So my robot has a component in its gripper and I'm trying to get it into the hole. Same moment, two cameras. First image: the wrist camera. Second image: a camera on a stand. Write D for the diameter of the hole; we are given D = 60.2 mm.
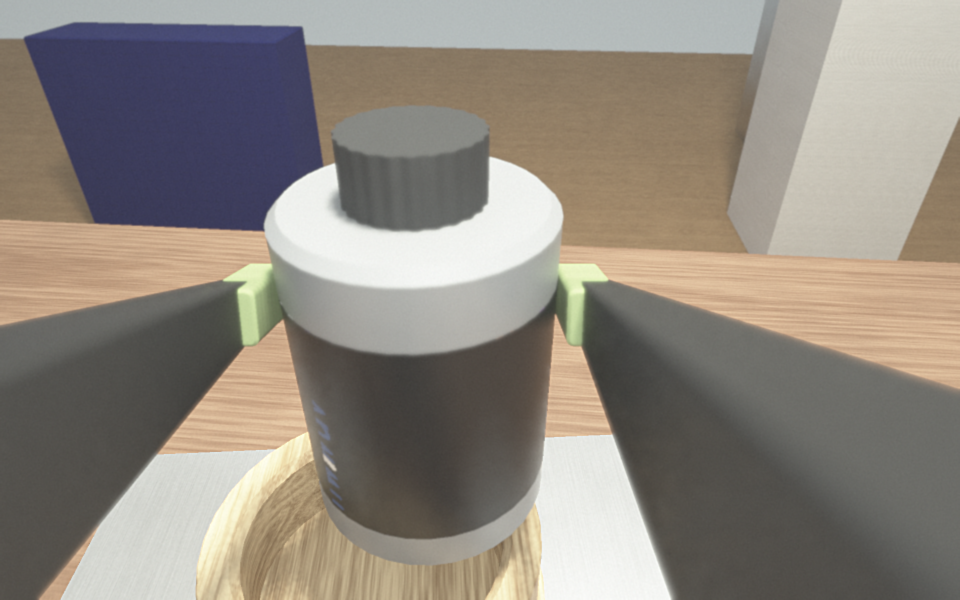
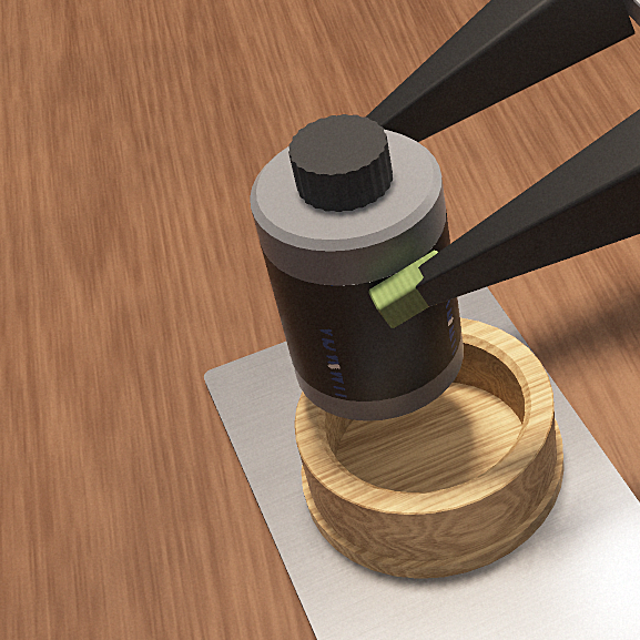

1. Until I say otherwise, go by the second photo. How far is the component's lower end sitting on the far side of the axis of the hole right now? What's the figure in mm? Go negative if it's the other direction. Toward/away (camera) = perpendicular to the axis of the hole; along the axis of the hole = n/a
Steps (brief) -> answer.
The second photo: lower end at (380, 360), hole at (424, 407)
The first photo: lower end at (432, 471), hole at (374, 530)
Let g be the gap along the axis, d the offset away from the second photo's camera, and s the offset to the right in the second photo
s ≈ -10.3 mm
In the second photo it looks 15.9 mm out along the axis: 0.66 g + 0.75 d + 0.02 s = 15.9
In the first photo it looks 9.6 mm out along the axis: 0.6 g - 0.36 d - 0.71 s = 9.6
Solving: g = 10.9 mm, d = 11.9 mm
=> 11.9

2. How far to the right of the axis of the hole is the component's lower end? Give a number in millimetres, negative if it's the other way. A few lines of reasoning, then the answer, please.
Lower end at (380, 360), hole at (424, 407)
Gap along the axis ≈ 11.0 mm
Pushed straight in, it lands at (385, 385)
Its miss has a component of 34.4 px to the left
Scale that way ≈ 3.33 px/mm
Offset = 34.4 / 3.33 = 10.3 mm
=> -10.3
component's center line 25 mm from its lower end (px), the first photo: (427, 391)
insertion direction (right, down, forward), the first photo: [0.00, 0.83, 0.56]
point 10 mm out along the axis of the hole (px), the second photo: (420, 385)
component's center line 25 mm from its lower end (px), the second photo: (368, 301)
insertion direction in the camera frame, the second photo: [0.05, 0.71, 0.70]
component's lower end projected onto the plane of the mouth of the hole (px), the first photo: (434, 502)

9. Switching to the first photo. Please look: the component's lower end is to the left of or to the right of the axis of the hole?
right

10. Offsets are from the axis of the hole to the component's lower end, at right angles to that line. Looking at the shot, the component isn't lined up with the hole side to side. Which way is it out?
Right

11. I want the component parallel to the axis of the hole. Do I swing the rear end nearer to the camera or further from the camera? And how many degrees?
0°
